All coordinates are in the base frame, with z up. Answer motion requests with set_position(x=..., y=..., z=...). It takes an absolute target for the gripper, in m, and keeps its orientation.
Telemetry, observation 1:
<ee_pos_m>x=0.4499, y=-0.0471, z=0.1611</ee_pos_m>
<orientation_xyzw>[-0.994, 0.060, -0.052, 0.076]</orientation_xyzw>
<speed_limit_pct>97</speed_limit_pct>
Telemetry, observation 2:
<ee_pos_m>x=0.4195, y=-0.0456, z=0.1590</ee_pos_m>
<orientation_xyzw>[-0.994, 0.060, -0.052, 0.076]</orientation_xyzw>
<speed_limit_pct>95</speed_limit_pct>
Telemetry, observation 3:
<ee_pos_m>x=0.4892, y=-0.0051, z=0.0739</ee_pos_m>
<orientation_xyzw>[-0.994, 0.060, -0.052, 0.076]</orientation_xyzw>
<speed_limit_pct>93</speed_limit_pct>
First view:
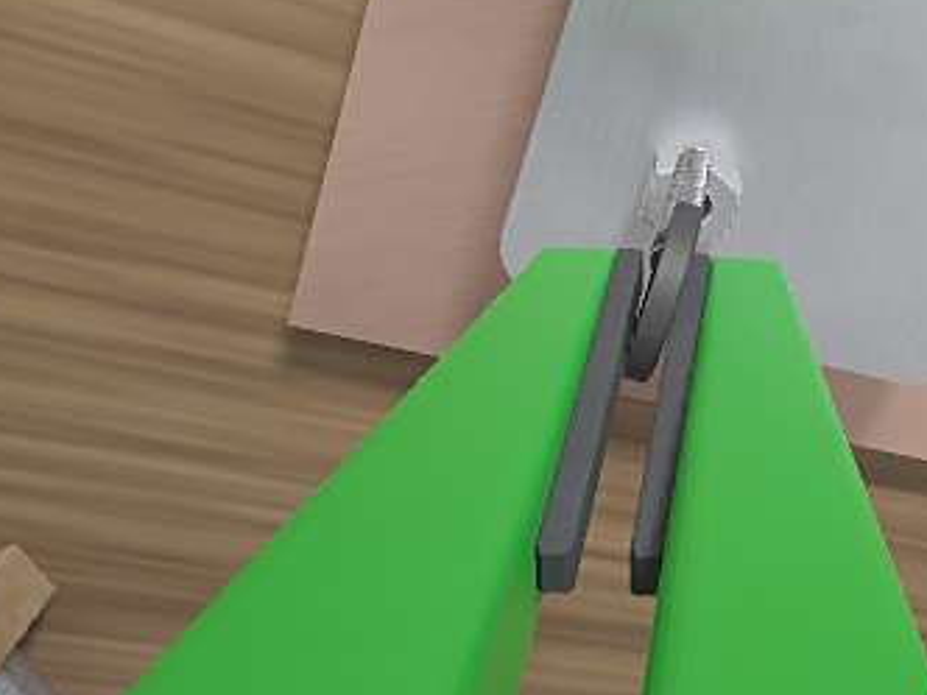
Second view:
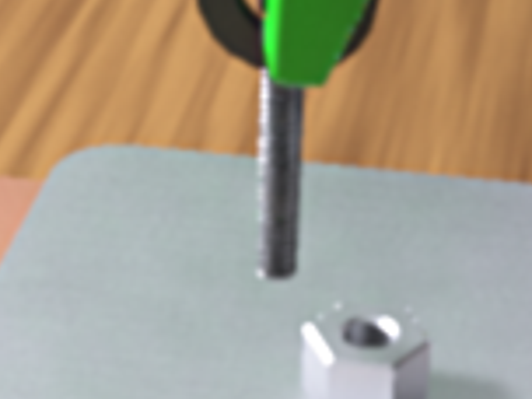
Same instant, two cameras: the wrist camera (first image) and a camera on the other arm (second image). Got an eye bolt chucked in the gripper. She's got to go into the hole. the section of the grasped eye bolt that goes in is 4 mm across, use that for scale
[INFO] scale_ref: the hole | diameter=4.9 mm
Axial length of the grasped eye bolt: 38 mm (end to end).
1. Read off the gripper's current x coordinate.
0.4892
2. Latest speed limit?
93%
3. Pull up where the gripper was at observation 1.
x=0.4499, y=-0.0471, z=0.1611
